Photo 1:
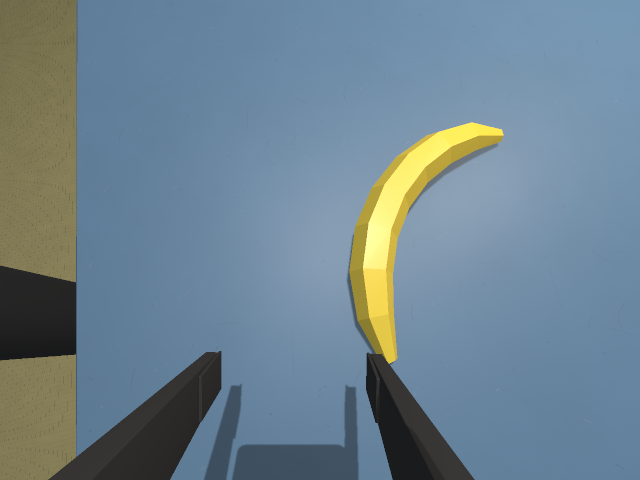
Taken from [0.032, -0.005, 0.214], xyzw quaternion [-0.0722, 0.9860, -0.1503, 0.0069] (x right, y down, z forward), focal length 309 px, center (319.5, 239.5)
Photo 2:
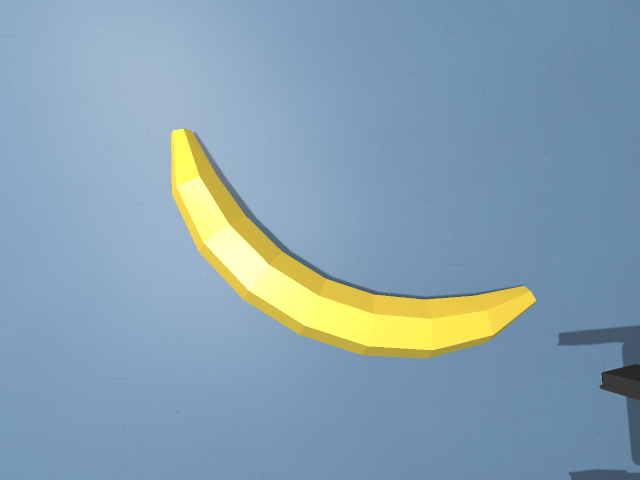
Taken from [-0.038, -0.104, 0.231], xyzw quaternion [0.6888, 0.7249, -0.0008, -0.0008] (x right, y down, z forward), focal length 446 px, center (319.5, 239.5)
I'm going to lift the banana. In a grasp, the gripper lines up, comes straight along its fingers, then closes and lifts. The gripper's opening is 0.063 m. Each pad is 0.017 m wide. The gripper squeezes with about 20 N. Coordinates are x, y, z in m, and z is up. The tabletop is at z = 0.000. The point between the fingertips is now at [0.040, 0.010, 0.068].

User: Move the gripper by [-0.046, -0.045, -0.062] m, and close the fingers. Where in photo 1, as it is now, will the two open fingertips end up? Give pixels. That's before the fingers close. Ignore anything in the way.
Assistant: [332, 298] and [427, 299]

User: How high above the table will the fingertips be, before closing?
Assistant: 0.007 m

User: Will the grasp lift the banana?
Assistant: Yes.

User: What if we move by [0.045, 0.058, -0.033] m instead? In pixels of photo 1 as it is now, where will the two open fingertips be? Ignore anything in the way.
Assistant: [121, 475] and [251, 476]

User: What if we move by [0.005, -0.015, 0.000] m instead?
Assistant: [218, 331] and [358, 333]
